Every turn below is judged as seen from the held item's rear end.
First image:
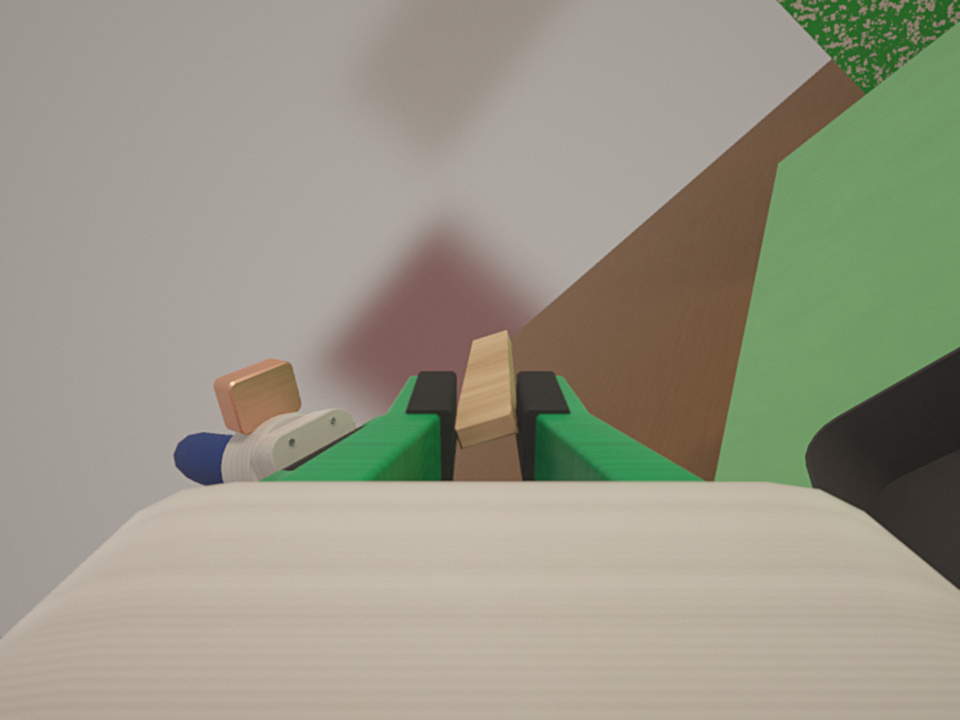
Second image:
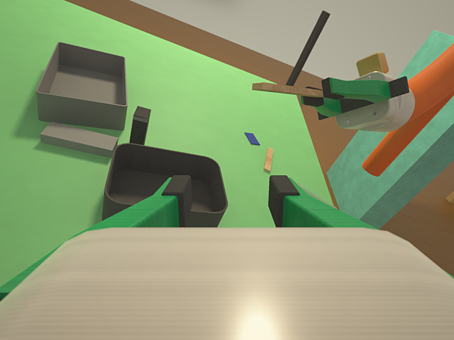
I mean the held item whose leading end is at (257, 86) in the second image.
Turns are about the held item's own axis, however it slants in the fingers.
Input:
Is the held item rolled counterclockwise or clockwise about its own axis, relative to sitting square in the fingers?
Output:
Counterclockwise
